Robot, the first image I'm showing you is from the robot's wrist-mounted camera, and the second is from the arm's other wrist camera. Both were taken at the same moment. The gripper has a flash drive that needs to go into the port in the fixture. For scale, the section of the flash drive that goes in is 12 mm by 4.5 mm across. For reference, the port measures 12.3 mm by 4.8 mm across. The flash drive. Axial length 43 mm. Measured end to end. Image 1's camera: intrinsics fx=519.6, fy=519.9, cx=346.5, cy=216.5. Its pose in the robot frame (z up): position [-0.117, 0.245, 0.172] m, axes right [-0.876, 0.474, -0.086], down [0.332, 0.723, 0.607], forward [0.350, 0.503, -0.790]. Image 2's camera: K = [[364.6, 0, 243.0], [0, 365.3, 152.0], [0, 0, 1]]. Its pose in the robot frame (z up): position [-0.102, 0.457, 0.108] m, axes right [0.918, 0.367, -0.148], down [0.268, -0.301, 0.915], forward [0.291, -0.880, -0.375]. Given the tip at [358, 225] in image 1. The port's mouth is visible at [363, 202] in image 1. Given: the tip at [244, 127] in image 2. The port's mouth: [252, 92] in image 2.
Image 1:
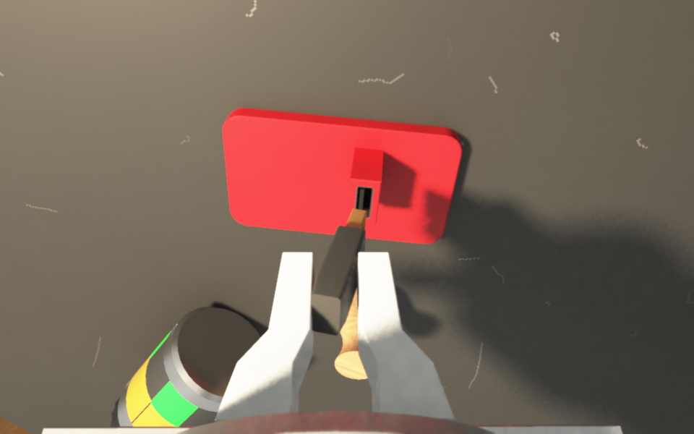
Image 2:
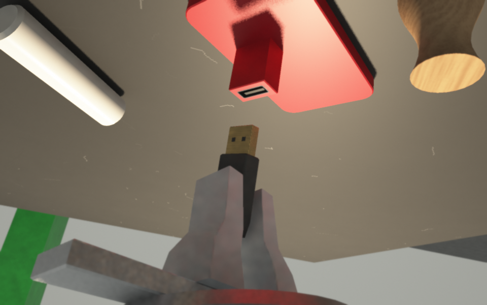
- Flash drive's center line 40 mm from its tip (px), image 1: [328, 307]
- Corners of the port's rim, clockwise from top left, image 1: [357, 186], [372, 188], [369, 217], [355, 216]
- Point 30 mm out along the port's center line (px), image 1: [357, 261]
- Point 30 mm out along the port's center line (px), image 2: [242, 159]
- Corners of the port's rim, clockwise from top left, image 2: [237, 92], [262, 85], [268, 91], [244, 97]
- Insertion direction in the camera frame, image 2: [0.15, -0.92, 0.38]
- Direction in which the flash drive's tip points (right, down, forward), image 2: [0.15, -0.97, 0.21]
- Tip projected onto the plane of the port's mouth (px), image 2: [249, 94]
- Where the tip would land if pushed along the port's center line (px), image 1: [361, 197]
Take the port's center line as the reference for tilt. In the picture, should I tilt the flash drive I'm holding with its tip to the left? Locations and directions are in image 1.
Yes
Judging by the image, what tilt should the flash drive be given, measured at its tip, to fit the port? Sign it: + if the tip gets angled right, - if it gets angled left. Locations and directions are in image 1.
-8°
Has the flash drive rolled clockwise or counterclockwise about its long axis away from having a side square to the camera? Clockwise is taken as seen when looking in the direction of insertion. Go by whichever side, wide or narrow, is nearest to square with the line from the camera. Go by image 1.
Counterclockwise
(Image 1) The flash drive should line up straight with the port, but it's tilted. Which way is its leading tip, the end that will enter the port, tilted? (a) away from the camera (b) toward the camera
a
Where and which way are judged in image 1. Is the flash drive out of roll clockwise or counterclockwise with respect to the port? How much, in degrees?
Counterclockwise, 2 degrees
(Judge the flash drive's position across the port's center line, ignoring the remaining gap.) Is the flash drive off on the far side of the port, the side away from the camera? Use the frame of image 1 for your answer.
No
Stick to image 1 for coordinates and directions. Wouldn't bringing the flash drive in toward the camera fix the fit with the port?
No
